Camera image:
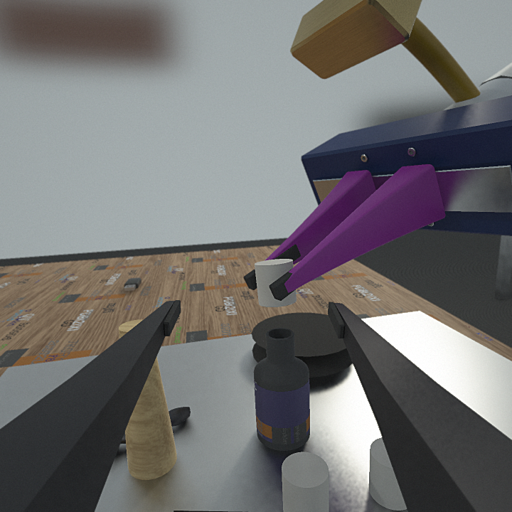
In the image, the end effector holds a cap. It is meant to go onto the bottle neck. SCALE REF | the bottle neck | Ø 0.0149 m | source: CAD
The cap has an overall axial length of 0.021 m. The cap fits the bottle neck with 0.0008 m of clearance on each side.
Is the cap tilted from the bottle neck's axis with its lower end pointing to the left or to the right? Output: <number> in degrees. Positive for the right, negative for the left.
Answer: 4
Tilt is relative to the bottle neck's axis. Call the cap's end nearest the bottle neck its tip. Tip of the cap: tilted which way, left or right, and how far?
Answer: 4° to the right
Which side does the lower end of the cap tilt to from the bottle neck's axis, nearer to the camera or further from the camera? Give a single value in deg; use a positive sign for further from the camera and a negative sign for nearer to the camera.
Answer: -6
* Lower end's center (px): (277, 302)
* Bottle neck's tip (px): (279, 333)
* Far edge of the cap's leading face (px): (277, 297)
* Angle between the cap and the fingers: 67°
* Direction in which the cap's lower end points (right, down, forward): [0.11, 0.98, 0.14]
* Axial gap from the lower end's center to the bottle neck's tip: 17 mm
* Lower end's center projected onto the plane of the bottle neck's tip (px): (278, 332)
